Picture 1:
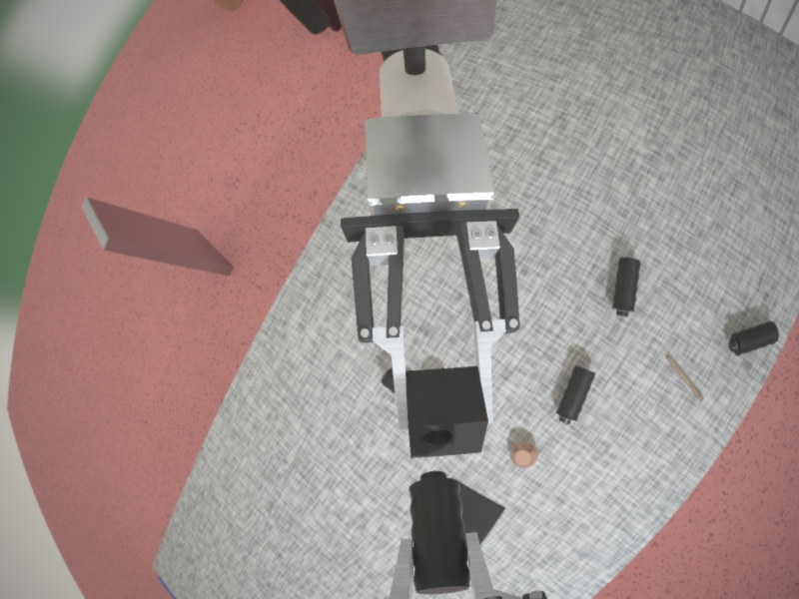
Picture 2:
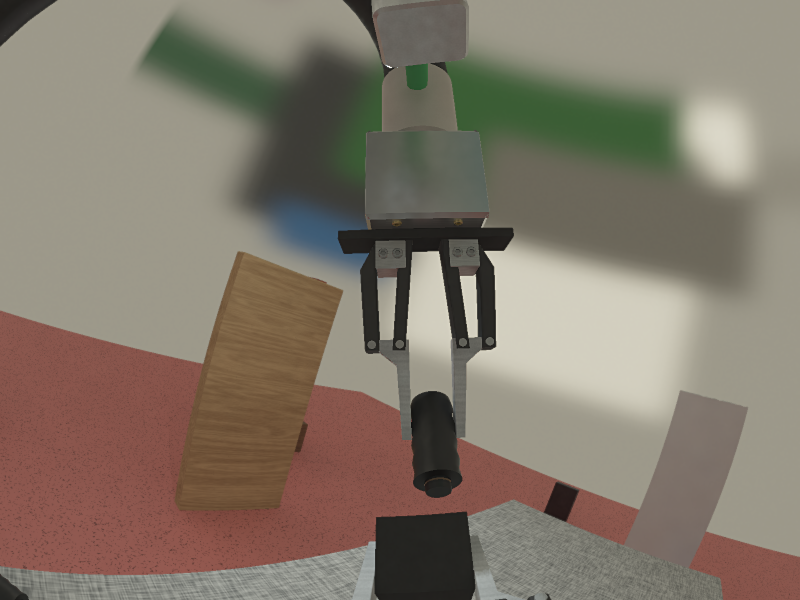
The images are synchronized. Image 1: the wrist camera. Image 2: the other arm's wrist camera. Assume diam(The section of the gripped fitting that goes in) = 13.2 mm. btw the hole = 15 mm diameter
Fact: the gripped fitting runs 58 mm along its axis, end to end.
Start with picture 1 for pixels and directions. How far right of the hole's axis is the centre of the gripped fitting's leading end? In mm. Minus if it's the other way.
-3.8
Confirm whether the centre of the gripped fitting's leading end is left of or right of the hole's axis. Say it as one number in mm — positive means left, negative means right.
3.8
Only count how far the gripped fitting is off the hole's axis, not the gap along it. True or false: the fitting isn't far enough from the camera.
False
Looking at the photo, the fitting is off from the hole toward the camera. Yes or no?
No
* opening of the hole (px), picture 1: (437, 438)
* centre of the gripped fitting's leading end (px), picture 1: (433, 476)
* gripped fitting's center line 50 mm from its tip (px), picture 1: (441, 574)
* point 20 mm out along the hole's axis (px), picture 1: (441, 473)
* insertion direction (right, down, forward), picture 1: [-0.03, -0.65, 0.76]
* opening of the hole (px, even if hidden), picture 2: (433, 525)
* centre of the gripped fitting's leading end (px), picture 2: (438, 492)
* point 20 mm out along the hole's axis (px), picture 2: (431, 488)
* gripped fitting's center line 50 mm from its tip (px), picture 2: (431, 414)
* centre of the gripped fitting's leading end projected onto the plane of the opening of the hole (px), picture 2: (441, 527)
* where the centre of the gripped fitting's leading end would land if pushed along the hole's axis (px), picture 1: (430, 442)
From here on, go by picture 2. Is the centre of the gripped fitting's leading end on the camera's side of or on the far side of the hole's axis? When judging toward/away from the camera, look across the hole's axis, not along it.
far side
